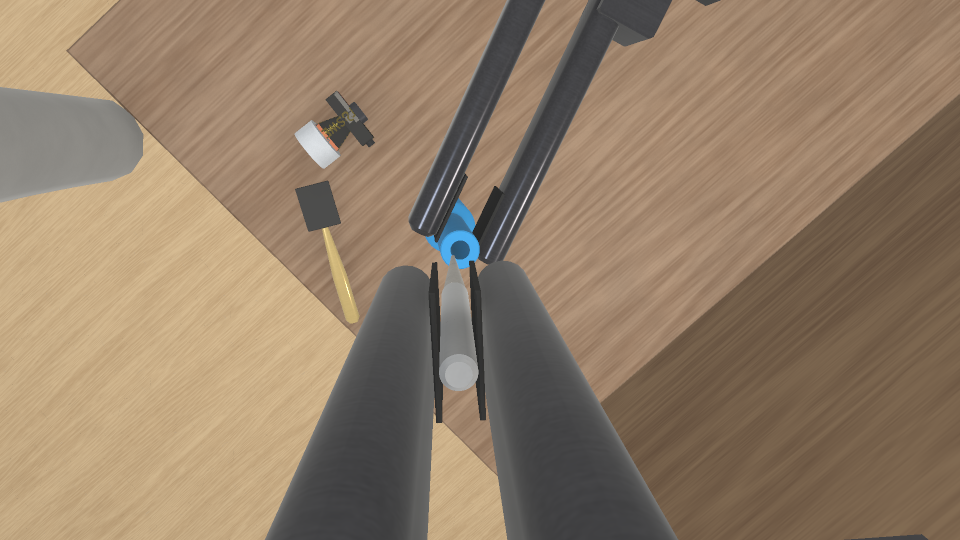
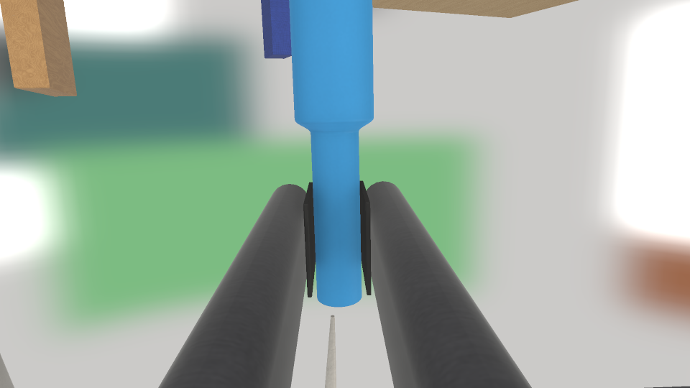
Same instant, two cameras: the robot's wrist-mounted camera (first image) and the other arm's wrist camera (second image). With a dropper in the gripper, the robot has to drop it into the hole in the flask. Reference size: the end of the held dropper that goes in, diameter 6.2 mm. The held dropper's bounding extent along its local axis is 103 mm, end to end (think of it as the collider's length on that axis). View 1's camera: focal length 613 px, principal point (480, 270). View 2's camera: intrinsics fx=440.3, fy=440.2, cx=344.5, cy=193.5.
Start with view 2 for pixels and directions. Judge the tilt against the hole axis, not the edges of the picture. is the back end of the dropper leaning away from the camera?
yes
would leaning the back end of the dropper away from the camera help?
no
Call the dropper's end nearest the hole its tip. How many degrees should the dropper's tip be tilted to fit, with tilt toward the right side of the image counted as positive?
-3°
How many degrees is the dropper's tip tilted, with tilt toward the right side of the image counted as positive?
3°
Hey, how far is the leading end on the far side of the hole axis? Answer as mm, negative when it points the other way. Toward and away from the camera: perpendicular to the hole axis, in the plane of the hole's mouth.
2
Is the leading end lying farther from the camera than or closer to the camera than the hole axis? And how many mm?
farther, 2 mm
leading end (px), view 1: (452, 257)
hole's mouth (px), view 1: (460, 250)
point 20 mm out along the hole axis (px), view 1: (465, 261)
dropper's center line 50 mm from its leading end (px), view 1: (454, 295)
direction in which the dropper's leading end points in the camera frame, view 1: [-0.05, -0.21, 0.98]
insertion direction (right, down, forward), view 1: [-0.12, -0.21, 0.97]
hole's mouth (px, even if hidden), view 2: (339, 297)
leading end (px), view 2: (332, 316)
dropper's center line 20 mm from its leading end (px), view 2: (331, 373)
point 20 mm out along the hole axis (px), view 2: (341, 357)
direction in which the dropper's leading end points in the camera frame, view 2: [0.03, -0.98, -0.22]
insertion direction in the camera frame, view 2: [-0.02, -0.98, -0.19]
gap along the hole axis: 7 mm
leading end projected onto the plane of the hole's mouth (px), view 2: (332, 295)
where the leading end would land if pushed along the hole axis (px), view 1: (451, 253)
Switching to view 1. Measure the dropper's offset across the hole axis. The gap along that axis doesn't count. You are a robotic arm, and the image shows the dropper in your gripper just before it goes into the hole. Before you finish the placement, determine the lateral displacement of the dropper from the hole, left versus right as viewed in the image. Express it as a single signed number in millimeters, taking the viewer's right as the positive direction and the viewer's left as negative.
-3 mm
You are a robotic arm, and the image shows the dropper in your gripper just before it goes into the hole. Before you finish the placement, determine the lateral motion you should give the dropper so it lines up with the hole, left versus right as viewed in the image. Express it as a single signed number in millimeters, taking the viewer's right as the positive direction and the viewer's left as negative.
+3 mm
